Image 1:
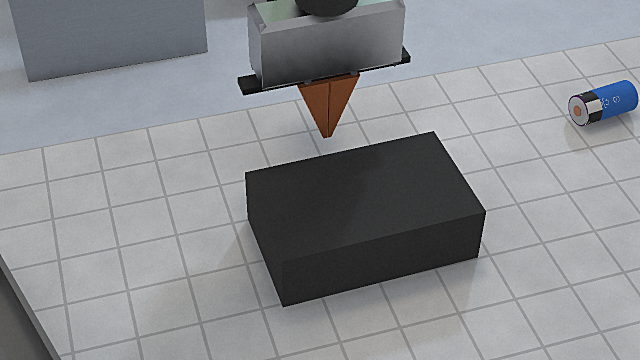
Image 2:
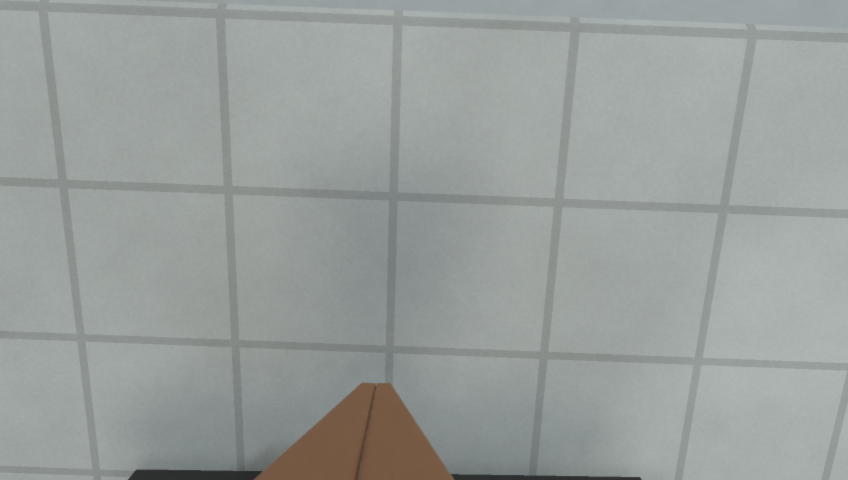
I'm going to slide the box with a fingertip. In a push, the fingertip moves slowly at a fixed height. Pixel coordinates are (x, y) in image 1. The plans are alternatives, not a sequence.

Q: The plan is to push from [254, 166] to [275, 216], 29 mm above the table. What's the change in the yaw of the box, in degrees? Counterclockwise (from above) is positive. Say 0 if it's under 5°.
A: 20

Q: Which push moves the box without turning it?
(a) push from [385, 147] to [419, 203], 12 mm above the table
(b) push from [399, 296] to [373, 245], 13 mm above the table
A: (b)

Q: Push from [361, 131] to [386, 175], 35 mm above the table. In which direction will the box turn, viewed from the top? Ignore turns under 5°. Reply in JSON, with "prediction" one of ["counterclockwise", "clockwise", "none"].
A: {"prediction": "clockwise"}

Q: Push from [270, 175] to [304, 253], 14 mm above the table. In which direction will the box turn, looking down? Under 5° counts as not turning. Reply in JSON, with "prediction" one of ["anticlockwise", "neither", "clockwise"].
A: {"prediction": "anticlockwise"}

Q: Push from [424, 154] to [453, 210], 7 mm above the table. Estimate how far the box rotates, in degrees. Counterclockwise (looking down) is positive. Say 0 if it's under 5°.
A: -28

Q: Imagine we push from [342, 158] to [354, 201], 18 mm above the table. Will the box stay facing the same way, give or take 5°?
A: Yes

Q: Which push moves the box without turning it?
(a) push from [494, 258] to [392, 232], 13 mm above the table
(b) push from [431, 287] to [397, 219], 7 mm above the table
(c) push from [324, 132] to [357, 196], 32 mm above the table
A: (c)

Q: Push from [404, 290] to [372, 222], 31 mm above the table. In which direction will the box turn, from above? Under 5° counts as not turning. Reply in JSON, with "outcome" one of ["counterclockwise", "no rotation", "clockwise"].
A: {"outcome": "no rotation"}

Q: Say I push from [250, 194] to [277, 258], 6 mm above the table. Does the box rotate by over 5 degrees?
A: Yes.

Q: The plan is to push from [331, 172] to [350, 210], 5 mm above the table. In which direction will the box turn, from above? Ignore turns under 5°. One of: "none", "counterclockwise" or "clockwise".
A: none

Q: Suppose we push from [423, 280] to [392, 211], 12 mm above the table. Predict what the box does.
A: It slides, and turns counterclockwise by about 20° (seen from above).

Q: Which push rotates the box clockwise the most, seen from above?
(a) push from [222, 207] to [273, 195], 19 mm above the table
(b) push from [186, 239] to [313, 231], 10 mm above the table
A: (a)
